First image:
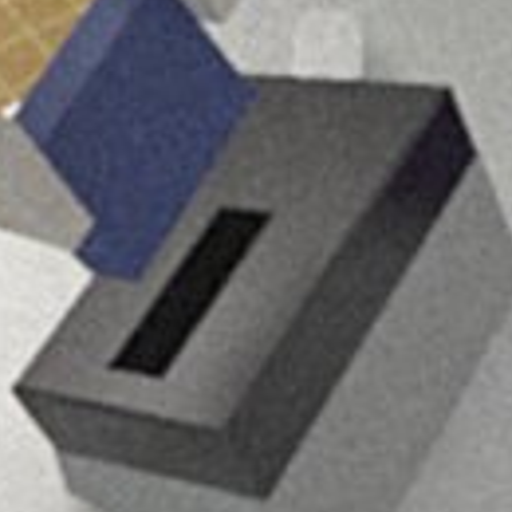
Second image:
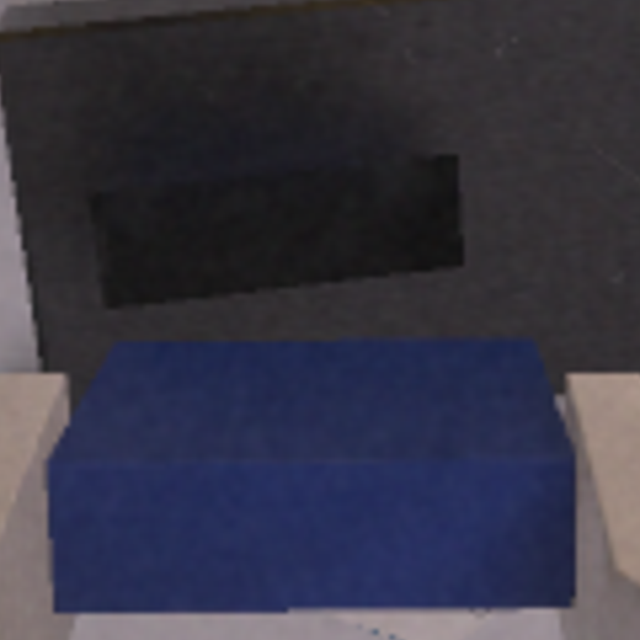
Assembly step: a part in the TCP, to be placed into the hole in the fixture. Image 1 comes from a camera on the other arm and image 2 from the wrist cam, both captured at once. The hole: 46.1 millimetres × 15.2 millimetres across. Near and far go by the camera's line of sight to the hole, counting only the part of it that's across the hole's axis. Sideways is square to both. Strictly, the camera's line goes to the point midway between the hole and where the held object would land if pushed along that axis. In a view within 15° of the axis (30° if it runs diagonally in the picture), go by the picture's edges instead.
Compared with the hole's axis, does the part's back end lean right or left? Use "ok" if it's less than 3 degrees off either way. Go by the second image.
Left

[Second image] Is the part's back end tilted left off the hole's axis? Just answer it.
Yes

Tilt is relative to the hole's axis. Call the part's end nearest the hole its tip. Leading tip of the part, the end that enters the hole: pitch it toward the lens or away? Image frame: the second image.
Toward the lens

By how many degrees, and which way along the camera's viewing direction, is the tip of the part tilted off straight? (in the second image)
6° away from the camera

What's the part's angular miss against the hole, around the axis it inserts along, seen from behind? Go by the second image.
4 degrees clockwise

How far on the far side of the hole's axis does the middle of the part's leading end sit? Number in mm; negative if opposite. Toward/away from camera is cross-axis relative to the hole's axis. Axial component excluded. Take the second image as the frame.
10.2

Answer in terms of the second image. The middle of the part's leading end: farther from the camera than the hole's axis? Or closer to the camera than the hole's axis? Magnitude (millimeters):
Farther, 10.2 mm
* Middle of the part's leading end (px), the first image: (175, 184)
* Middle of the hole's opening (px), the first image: (192, 288)
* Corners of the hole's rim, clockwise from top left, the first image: (220, 205), (277, 212), (162, 380), (104, 368)
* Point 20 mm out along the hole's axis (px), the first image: (150, 219)
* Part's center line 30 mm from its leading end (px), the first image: (82, 78)
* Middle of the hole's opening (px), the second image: (281, 231)
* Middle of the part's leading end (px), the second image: (325, 400)
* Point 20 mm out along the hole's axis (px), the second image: (294, 286)
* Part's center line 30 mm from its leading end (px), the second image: (313, 520)
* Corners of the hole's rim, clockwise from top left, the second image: (87, 194), (457, 153), (464, 266), (103, 310)
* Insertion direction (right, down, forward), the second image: [-0.14, -0.26, 0.96]
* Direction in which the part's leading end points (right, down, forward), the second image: [0.00, -0.18, 0.98]
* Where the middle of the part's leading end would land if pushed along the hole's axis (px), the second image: (302, 304)
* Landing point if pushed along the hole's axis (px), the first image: (235, 288)
